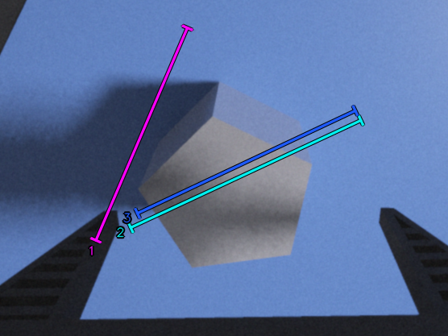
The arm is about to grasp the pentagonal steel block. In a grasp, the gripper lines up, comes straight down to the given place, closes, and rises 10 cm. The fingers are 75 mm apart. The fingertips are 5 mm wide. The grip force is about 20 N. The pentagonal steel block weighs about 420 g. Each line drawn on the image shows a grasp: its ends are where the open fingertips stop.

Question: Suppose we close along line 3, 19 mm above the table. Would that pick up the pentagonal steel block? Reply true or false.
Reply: true
